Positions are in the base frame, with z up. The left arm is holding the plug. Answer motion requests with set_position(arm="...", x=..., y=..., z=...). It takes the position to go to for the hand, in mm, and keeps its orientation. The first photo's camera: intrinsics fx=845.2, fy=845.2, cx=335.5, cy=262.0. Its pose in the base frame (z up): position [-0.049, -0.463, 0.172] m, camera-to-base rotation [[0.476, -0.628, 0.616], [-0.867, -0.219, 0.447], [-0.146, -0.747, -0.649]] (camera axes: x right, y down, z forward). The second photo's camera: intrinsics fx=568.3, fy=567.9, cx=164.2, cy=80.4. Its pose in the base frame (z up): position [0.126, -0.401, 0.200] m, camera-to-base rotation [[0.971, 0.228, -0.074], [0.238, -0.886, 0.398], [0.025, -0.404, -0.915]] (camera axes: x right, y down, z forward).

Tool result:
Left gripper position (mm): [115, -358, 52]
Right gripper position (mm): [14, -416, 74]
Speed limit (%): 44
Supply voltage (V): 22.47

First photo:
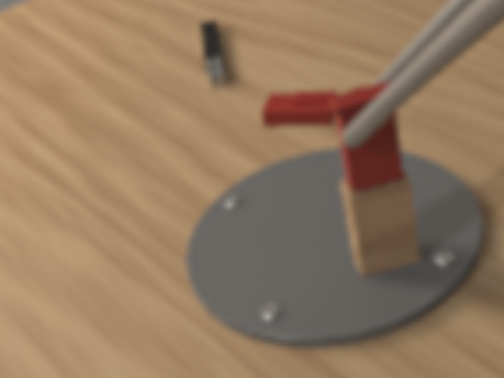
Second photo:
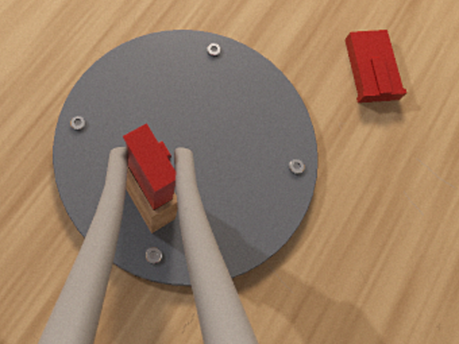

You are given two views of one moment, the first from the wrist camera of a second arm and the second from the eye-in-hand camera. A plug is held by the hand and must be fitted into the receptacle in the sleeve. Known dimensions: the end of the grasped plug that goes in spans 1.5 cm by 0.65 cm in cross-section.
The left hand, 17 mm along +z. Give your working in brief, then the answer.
Now at [115, -358, 52]
Move by [0, 0, 17]
x: 115 + 0 = 115
y: -358 + 0 = -358
z: 52 + 17 = 69
=> set_position(arm="left", x=115, y=-358, z=69)
